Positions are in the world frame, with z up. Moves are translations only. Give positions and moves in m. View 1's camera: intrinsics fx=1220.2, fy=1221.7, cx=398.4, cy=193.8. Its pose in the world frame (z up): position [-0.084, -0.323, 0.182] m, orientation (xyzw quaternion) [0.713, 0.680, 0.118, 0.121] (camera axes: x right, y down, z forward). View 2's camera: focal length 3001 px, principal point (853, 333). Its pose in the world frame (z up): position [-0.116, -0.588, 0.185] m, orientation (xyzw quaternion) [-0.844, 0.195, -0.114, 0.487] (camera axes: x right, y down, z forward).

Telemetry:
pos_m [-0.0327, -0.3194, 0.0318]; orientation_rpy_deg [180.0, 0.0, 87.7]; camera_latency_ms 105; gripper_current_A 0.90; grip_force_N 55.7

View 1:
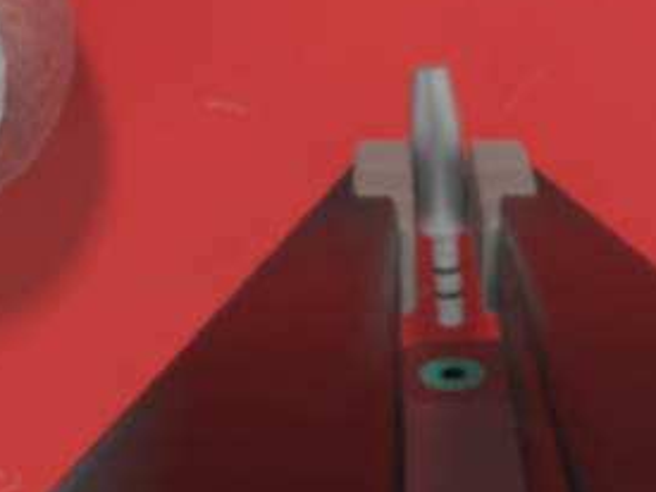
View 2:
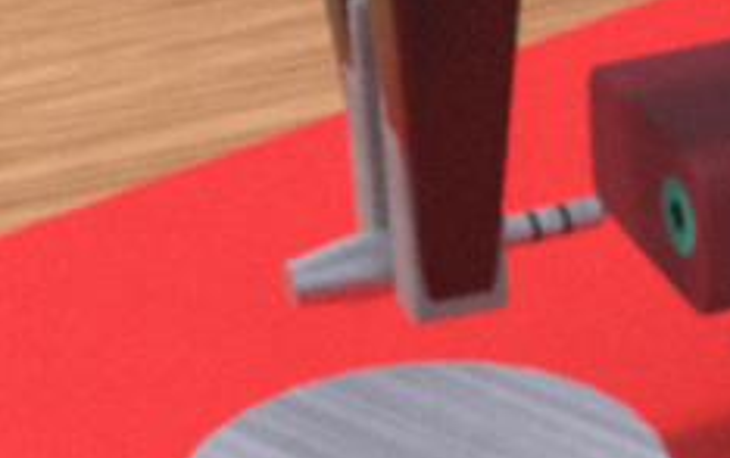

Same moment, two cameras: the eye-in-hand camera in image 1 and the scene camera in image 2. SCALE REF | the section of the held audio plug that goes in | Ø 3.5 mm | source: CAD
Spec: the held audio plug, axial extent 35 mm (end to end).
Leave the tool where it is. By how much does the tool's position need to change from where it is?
[0.0000, 0.0000, 0.0000]
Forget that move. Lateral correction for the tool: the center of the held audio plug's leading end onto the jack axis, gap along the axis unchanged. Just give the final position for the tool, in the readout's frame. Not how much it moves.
[-0.0327, -0.3194, 0.0291]
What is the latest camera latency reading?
105 ms
